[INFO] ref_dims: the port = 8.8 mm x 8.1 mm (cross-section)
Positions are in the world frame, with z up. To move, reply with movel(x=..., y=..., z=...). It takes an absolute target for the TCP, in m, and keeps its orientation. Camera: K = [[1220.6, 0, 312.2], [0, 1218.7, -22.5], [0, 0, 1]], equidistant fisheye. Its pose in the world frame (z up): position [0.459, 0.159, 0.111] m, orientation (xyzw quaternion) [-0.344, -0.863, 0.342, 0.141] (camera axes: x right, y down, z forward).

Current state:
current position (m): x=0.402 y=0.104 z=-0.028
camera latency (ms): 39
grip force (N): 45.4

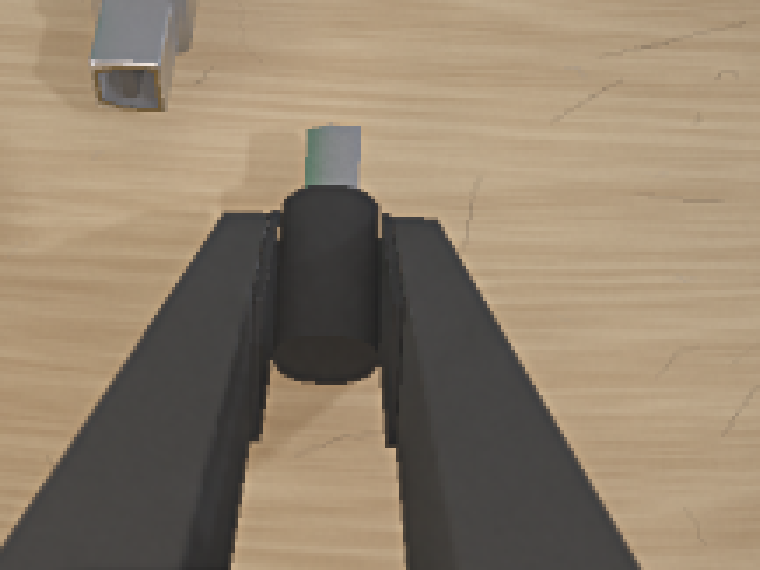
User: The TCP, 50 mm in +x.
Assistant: movel(x=0.452, y=0.104, z=-0.028)
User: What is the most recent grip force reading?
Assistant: 45.4 N
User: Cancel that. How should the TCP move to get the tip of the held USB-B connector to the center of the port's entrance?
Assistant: movel(x=0.418, y=0.079, z=-0.026)
